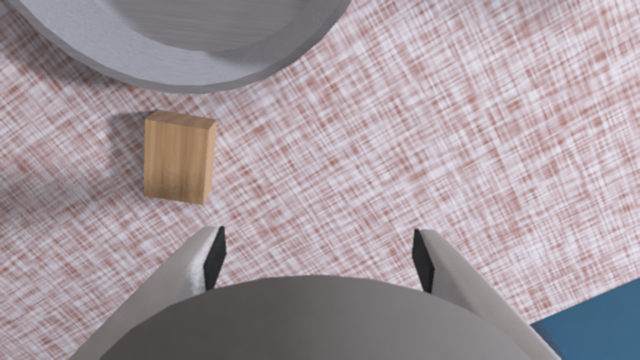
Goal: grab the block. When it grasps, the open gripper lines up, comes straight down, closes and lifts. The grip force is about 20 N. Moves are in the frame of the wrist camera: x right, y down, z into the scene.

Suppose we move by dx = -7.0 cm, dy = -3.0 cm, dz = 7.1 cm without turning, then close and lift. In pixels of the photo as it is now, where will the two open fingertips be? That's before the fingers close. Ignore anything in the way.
(113, 159) and (238, 160)

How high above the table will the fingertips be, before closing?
1.0 cm

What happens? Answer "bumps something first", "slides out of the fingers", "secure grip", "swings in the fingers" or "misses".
secure grip
